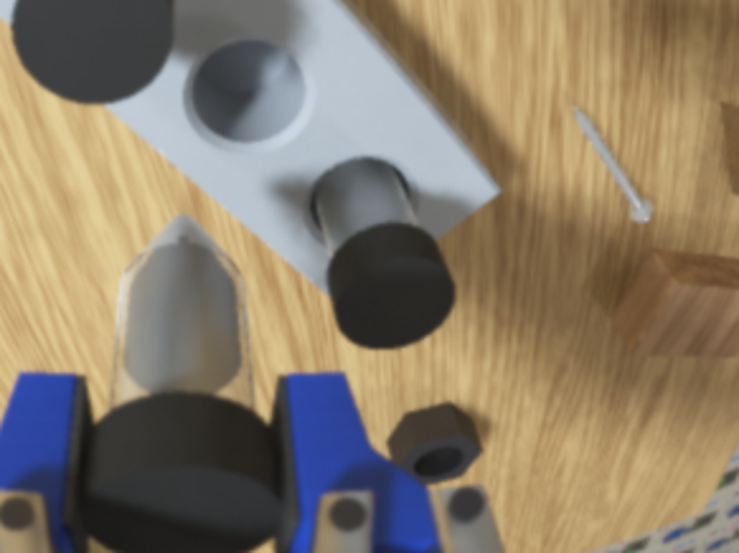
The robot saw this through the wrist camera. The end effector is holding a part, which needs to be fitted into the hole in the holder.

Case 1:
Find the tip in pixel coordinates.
[182, 225]

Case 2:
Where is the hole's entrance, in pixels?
[249, 97]

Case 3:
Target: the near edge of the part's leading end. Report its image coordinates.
[181, 214]

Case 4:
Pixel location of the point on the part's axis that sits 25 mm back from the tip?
[182, 313]

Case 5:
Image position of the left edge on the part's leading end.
[168, 226]

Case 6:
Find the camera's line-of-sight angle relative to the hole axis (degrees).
27 deg

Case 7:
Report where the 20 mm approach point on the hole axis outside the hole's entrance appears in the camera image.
[258, 141]

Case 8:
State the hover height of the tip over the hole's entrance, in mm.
29.9 mm

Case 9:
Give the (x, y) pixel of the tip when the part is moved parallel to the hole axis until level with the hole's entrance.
[182, 148]

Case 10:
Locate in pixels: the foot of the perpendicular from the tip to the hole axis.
[262, 168]

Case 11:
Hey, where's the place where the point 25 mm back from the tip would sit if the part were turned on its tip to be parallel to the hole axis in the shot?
[182, 313]

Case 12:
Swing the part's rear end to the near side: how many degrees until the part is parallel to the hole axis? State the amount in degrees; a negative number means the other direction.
0

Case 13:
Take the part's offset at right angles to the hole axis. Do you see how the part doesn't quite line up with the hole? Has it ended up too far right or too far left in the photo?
It's ended up too far left.

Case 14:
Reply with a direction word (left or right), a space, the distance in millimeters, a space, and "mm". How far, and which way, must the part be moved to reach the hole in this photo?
right 16.1 mm

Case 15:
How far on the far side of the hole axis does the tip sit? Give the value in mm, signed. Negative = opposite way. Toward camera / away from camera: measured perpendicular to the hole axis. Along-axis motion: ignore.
11.7

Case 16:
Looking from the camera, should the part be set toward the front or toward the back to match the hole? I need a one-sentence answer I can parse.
It should be set toward the front.

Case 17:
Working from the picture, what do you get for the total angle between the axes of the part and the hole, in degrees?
0 deg
